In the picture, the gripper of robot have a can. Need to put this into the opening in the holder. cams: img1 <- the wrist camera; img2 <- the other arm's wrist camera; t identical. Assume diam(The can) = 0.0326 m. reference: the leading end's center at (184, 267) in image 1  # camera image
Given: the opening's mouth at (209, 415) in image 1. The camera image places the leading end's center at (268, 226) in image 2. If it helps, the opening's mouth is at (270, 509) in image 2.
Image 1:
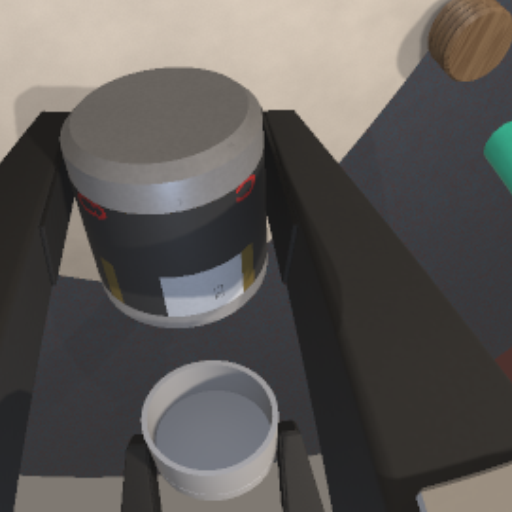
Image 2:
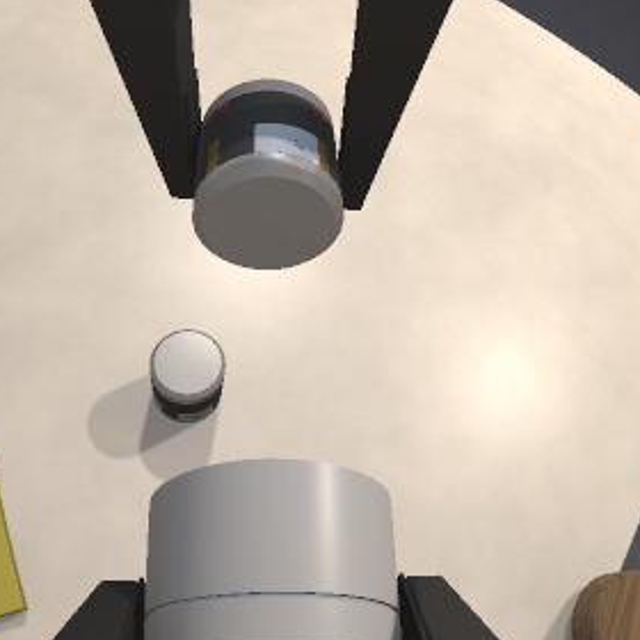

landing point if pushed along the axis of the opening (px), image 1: (209, 411)
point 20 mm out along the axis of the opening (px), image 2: (269, 402)
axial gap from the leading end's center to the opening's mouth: 6.5 cm

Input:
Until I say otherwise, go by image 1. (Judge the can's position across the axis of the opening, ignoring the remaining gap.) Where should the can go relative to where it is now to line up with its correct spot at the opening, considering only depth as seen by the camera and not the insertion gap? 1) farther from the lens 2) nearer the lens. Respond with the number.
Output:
2

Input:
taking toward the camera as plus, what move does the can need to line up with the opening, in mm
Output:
+1 mm
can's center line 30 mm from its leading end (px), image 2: (267, 144)
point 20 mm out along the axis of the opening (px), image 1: (203, 382)
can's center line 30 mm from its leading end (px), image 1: (164, 146)
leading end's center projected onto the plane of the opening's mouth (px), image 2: (270, 512)
